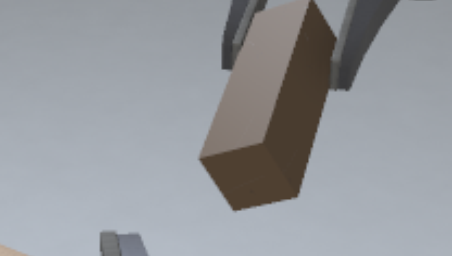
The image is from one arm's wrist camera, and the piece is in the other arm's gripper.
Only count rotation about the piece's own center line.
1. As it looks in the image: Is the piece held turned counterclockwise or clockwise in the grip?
counterclockwise

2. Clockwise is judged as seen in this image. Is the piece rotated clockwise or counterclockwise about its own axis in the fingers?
counterclockwise
